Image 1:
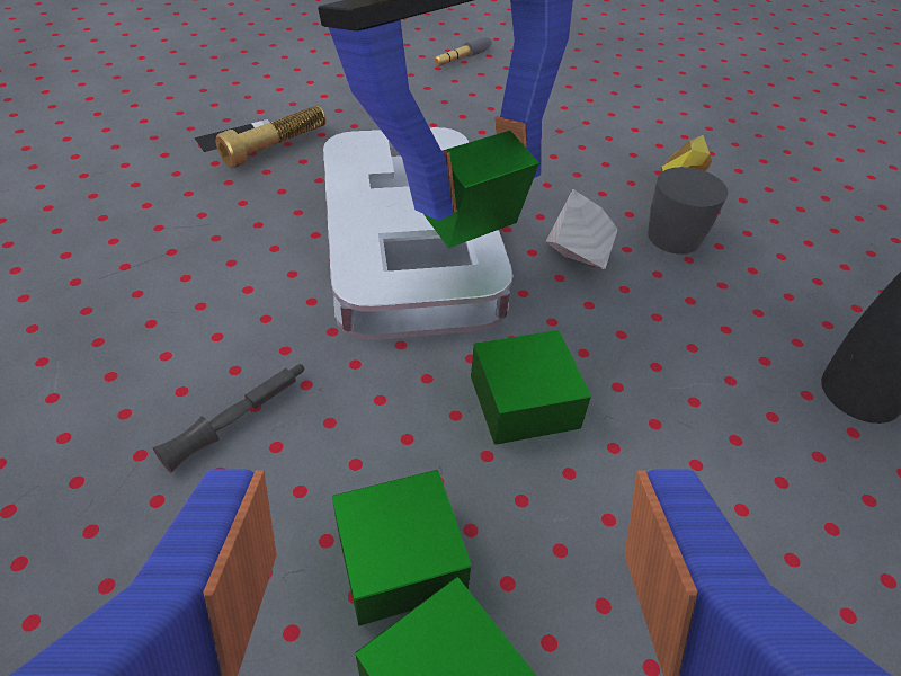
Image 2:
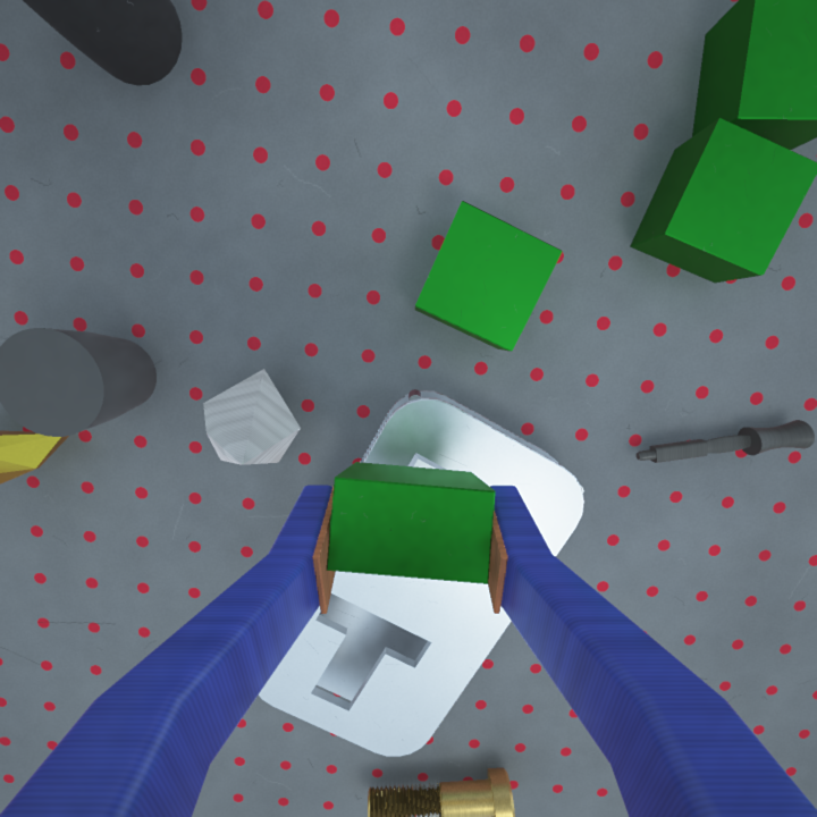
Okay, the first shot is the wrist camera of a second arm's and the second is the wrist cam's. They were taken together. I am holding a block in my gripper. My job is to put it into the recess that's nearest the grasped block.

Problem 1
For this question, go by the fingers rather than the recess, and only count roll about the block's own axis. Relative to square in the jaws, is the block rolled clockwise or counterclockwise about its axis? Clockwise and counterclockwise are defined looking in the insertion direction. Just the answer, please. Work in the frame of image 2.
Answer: Clockwise
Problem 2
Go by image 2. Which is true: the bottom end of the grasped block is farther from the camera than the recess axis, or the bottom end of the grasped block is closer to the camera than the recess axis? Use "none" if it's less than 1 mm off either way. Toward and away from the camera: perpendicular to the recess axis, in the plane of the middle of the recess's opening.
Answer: Closer
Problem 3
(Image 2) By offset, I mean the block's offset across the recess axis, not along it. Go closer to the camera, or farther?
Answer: Farther.
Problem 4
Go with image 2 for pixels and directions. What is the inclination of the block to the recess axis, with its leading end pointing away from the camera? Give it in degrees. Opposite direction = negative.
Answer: 12.9
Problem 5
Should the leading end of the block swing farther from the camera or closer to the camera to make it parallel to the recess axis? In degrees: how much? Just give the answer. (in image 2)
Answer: Closer, 12.9°
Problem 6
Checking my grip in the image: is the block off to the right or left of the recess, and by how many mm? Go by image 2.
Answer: Left, 11.4 mm
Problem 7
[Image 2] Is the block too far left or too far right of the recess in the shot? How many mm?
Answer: Left, 11.4 mm
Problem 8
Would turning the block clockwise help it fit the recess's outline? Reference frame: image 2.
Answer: Yes.
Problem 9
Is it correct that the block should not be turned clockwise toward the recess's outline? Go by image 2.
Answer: No
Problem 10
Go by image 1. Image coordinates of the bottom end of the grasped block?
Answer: [470, 219]
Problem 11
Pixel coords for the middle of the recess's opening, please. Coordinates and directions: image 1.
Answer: [427, 248]
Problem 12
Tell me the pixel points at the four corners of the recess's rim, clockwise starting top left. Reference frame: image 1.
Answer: [382, 235], [464, 230], [473, 261], [387, 268]
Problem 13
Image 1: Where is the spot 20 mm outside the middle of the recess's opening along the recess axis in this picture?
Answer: [427, 210]
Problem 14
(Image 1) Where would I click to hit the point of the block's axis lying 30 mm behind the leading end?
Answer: [486, 164]
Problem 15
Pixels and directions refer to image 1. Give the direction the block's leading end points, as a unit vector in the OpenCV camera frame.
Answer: [-0.18, 0.54, 0.82]
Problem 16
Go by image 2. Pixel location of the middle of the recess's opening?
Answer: [448, 511]
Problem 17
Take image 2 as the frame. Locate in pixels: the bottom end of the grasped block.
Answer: [410, 499]
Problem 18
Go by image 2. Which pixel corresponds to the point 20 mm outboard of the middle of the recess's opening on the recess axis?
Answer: [455, 542]
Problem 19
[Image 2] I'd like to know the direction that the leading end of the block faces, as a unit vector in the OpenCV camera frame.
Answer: [0.00, 0.04, 1.00]
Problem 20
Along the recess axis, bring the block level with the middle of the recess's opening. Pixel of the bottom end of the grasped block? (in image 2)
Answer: [410, 478]
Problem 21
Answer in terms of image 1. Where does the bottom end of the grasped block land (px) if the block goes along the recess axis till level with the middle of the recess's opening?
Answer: [468, 251]
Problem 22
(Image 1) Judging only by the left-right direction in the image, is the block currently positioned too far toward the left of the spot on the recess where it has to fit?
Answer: No
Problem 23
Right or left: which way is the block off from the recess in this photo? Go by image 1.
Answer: It's off to the right.
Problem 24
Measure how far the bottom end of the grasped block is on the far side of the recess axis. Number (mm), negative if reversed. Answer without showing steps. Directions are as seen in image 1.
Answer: -0.8
